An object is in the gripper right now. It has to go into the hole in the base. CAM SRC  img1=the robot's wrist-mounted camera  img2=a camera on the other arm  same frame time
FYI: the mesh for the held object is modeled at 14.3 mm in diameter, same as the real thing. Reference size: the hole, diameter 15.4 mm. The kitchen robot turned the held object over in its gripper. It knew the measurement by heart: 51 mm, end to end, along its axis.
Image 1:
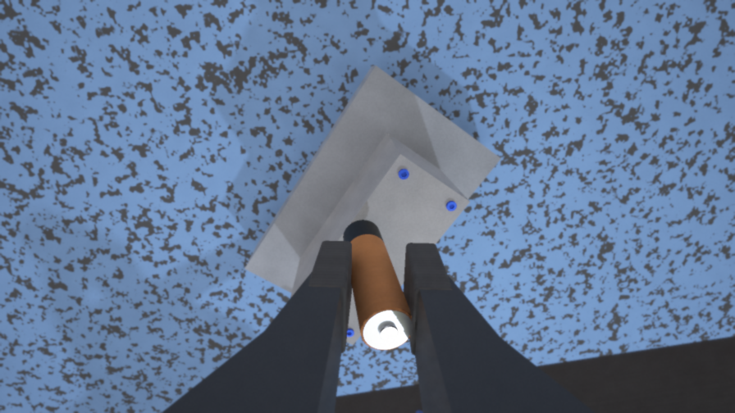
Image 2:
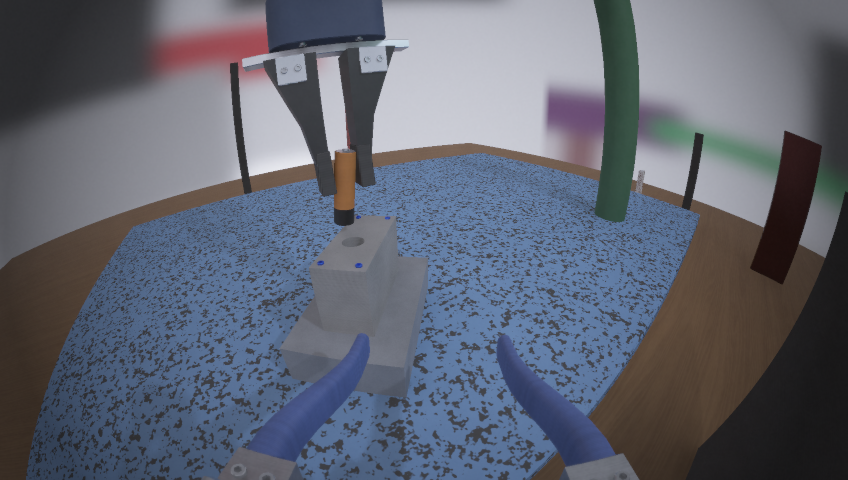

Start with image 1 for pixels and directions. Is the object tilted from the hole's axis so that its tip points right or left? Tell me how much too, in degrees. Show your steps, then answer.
Tip at (361, 235)
50 mm back along its center line: (388, 330)
If it were straight, that would be at (369, 321)
The difference has a component of 18.4 px right
At about 3.91 px/mm, that's 18.4 / 3.91 = 4.7 mm
Its tail end leans asin(4.7 / 50) = 5° that way, so its tip points left
Answer: Left, 5°

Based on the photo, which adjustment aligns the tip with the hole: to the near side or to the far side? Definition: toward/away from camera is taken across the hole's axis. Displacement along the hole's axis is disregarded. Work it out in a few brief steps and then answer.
Image 1: tip at (361, 235), hole at (362, 267)
Image 2: tip at (344, 222), hole at (353, 241)
Let g be the gap along the axis, d the offset away from image 1's camera, and s the offset to the right in image 1
s ≈ 0.7 mm
In image 1 it looks -12.1 mm out along the axis: 0.51 g + 0.86 d = -12.1
In image 2 it looks 14.4 mm out along the axis: 0.91 g - 0.4 d + 0.12 s = 14.4
Solving: g = 7.6 mm, d = -18.6 mm
Answer: Far side

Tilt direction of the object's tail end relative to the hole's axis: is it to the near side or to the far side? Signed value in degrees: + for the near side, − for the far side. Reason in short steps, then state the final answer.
If it were straight, the object would be seen about 26° from end-on
It's seen about 30° from end-on
Its tail end leans 30 - 26 = 4° to the far side, so its tip points to the near side
Answer: -4
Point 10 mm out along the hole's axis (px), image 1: (363, 281)
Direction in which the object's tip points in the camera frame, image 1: [-0.15, -0.41, 0.90]
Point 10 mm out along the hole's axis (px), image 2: (351, 227)
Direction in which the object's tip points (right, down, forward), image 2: [-0.11, 0.89, 0.44]
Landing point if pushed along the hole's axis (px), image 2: (345, 232)
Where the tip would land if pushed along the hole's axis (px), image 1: (360, 227)
